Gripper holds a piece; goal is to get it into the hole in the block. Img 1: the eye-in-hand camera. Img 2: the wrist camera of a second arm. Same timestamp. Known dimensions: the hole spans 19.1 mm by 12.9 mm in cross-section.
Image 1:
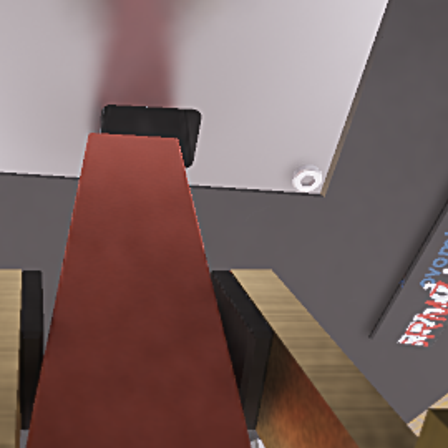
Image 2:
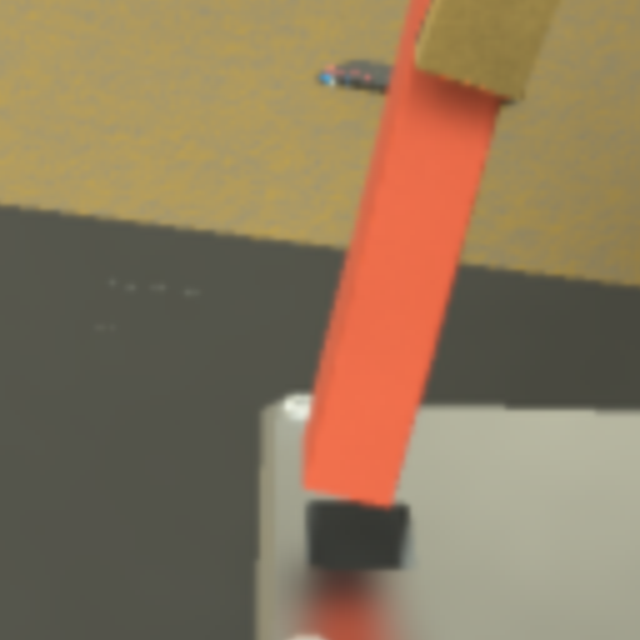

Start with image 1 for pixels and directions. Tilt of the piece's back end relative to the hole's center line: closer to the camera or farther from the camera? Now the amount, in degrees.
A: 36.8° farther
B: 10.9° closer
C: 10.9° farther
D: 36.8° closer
B
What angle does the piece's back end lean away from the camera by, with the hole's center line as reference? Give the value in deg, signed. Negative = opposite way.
-10.9
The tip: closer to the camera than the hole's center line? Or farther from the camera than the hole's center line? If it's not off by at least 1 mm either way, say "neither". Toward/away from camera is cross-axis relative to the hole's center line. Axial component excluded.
farther
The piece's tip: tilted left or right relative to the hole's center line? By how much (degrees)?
1.2° left
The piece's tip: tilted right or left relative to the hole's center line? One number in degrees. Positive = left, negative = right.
1.2
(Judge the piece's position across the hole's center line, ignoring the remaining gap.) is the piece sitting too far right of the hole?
no
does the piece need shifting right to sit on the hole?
yes
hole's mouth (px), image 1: (148, 137)
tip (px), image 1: (130, 162)
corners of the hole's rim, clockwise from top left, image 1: (101, 104), (203, 109), (192, 169), (97, 163)
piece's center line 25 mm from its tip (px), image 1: (130, 216)
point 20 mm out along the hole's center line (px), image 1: (148, 192)
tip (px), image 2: (346, 468)
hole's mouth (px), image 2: (359, 534)
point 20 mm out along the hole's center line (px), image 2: (367, 376)
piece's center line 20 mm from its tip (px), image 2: (387, 312)
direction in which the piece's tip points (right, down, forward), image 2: [-0.22, 0.85, 0.49]
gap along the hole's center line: 7.1 mm
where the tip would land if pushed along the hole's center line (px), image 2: (343, 522)
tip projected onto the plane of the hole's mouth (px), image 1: (131, 144)
